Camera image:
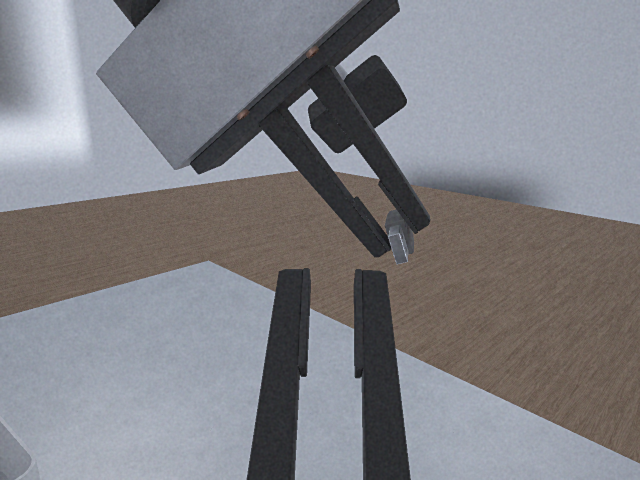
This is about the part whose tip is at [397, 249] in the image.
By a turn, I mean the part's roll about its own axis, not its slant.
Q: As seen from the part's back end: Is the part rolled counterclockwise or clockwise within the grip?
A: Counterclockwise
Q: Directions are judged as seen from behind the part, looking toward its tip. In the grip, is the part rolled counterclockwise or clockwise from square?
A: Counterclockwise
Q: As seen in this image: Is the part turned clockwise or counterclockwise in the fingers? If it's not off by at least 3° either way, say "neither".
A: Clockwise
